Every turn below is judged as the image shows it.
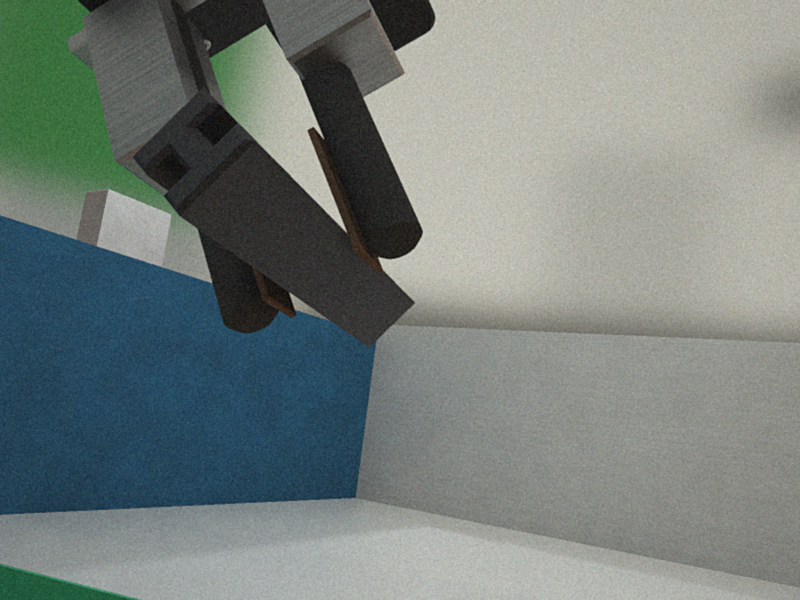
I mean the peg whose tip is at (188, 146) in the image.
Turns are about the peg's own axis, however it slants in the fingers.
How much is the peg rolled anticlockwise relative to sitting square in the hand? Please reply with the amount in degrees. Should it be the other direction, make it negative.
19
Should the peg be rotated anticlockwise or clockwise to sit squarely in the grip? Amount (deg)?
19 degrees clockwise
